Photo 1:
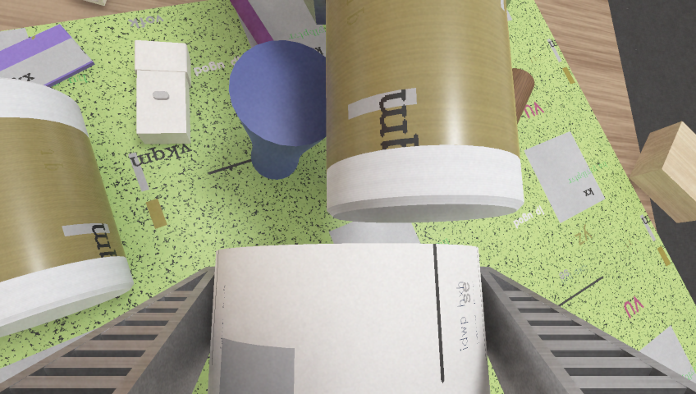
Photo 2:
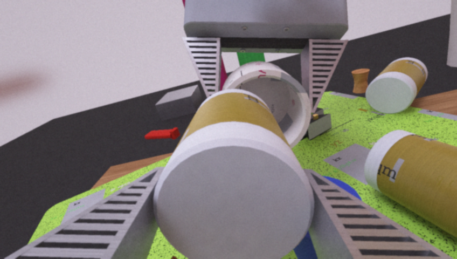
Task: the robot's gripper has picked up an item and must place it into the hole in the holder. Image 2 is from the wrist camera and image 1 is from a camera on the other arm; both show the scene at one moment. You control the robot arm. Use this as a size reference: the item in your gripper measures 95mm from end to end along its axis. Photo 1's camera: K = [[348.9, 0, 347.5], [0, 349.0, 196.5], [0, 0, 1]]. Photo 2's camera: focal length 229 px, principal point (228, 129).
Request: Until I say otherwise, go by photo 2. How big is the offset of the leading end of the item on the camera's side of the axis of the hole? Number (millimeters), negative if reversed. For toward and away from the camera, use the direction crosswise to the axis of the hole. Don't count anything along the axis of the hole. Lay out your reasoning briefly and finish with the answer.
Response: Photo 2: leading end at (233, 128), hole at (263, 117)
Photo 1: leading end at (420, 215), hole at (347, 251)
Let g be the gap along the axis, d the offset away from photo 2's camera, and s the offset to the right in photo 2
s ≈ -24.3 mm
In photo 2 it looks 0.3 mm out along the axis: 0.35 g + 0.92 d + 0.17 s = 0.3
In photo 1 it looks 11.1 mm out along the axis: 1.0 g - 0.04 d + 0.01 s = 11.1
Solving: g = 11.4 mm, d = 0.5 mm
=> -0.5
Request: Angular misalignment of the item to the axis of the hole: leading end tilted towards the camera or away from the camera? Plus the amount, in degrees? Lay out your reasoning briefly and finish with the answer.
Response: Leading end at (233, 128)
50 mm back along its center line: (233, 158)
If it were straight, that would be at (233, 161)
The difference has a component of 3.2 px towards the camera
At about 1.58 px/mm, that's 3.2 / 1.58 = 2.0 mm
Its tail end leans asin(2.0 / 50) = 2° that way, so its leading end points away from the camera
=> Away, 2°
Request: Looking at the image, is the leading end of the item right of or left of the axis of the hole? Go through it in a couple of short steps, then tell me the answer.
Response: Leading end at (233, 128), hole at (263, 117)
Gap along the axis ≈ 11.3 mm
Pushed straight in, it lands at (233, 123)
Its miss has a component of 30.5 px left
Scale that way ≈ 1.25 px/mm
Offset = 30.5 / 1.25 = 24.4 mm
=> Left
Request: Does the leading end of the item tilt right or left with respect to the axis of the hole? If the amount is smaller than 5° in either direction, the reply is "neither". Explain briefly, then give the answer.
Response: Leading end at (233, 128)
50 mm back along its center line: (233, 158)
If it were straight, that would be at (233, 161)
The difference has a component of 0.8 px right
At about 1.79 px/mm, that's 0.8 / 1.79 = 0.4 mm
Its tail end leans asin(0.4 / 50) = 0° that way
=> neither
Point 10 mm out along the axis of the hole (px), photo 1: (347, 218)
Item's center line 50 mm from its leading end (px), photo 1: (413, 71)
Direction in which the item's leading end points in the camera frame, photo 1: [0.01, 0.99, -0.15]
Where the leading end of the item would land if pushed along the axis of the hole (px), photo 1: (422, 251)
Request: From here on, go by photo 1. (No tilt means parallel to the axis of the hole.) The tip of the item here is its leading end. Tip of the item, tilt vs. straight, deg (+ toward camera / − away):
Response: -2°
